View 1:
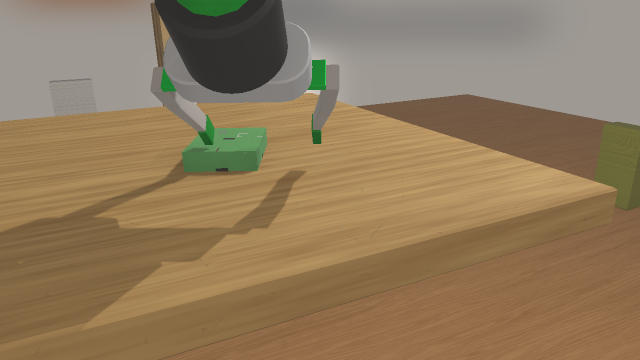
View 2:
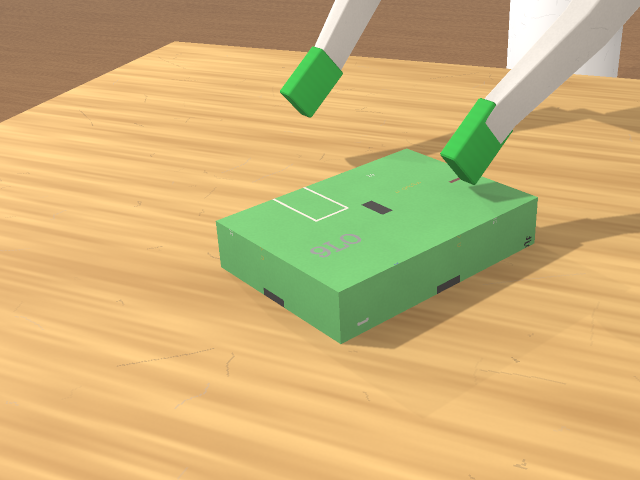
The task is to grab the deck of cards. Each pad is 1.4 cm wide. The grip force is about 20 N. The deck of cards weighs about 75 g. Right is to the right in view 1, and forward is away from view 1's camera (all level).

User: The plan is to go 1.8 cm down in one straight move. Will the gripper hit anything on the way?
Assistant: Yes
